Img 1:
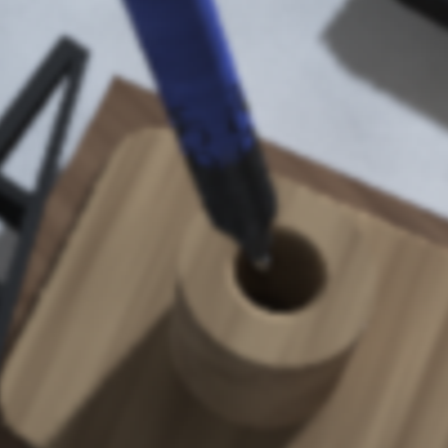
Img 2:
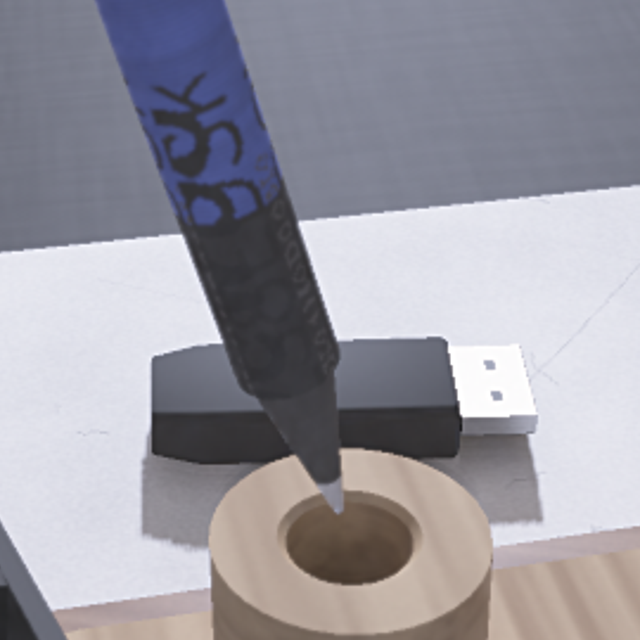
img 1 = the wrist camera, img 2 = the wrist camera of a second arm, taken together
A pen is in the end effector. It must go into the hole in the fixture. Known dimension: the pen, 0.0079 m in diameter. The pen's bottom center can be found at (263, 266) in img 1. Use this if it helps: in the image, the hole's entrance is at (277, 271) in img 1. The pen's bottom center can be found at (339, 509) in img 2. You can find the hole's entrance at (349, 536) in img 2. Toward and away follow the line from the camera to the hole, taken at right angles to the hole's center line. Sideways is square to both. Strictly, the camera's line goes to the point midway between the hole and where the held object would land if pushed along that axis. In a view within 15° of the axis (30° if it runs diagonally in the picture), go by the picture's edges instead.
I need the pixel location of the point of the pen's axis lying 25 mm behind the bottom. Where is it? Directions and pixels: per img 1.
(225, 160)
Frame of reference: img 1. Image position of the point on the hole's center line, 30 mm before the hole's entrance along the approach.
(306, 172)
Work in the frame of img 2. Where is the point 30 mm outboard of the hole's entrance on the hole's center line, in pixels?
(351, 214)
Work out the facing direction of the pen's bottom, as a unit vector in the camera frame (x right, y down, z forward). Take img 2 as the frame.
[0.34, 0.77, 0.55]
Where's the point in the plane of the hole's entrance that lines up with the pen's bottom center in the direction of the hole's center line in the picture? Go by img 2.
(338, 554)
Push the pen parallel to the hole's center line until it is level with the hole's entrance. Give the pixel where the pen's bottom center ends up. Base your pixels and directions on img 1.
(259, 280)
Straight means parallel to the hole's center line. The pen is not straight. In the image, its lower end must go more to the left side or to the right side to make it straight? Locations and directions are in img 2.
left
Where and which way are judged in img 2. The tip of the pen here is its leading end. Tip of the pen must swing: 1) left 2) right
1
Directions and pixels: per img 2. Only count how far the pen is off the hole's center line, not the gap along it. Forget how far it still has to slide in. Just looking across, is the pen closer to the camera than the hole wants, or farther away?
closer
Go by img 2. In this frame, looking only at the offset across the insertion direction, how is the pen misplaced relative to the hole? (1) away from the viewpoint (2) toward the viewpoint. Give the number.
2
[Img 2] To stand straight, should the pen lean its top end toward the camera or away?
away
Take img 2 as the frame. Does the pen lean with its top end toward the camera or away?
toward
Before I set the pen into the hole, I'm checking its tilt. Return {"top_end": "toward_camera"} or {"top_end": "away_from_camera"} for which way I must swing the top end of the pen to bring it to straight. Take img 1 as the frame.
{"top_end": "toward_camera"}
